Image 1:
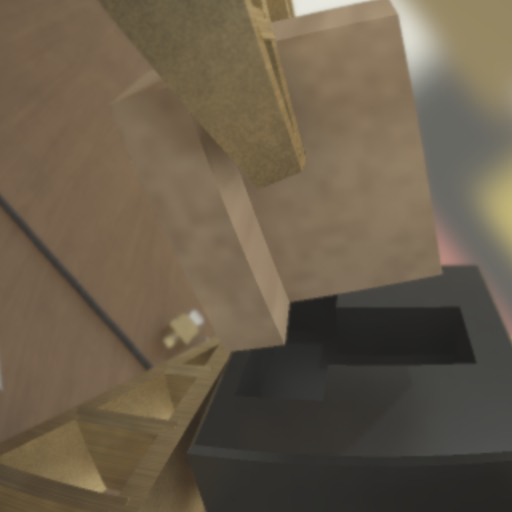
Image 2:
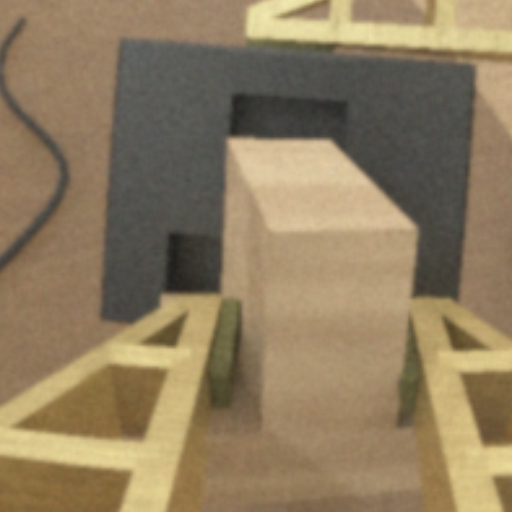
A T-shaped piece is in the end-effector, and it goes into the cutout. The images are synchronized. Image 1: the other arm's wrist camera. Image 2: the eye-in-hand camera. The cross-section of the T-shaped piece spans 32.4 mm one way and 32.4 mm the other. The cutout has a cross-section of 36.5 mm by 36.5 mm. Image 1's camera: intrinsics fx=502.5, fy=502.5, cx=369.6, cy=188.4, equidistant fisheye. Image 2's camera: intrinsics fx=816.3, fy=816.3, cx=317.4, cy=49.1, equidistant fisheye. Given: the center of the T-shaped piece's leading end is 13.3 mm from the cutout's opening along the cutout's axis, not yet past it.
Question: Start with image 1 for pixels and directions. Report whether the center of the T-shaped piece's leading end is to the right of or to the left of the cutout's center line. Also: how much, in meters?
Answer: 0.0042 m left
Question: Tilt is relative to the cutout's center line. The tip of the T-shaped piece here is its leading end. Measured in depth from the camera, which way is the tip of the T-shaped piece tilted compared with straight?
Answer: Away from the camera
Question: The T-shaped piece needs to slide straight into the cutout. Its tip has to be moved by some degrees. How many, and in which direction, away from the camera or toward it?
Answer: 14 degrees, toward the camera.
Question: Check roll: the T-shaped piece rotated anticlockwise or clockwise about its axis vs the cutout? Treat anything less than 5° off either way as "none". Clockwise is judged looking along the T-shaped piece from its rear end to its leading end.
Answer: none
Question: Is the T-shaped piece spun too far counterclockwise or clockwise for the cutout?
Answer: Counterclockwise
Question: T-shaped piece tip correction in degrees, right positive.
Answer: -12
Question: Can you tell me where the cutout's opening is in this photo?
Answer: (362, 333)
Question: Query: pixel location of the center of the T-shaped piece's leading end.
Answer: (336, 264)
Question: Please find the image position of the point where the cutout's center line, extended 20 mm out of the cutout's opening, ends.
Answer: (362, 225)
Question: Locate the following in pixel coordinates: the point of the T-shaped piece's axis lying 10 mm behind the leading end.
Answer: (320, 213)
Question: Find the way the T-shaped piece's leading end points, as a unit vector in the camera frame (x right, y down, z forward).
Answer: [0.20, 0.85, 0.50]
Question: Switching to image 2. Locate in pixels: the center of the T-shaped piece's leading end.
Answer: (273, 247)
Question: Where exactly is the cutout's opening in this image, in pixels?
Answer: (281, 210)
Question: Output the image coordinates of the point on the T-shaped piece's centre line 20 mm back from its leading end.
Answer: (300, 304)
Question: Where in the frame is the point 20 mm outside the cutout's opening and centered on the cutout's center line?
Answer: (272, 224)
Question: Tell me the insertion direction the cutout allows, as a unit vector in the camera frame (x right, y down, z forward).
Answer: [0.02, 0.09, 1.00]
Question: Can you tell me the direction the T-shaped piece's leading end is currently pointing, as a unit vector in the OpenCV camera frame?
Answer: [-0.21, -0.12, 0.97]
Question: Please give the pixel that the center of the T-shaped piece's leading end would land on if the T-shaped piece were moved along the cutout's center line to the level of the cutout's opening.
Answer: (279, 235)
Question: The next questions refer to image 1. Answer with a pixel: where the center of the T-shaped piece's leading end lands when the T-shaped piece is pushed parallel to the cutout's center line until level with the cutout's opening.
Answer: (338, 333)
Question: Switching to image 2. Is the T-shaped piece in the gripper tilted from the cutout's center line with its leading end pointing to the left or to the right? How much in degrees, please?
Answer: 13° left
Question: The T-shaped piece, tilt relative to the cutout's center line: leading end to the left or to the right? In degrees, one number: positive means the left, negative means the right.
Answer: 13
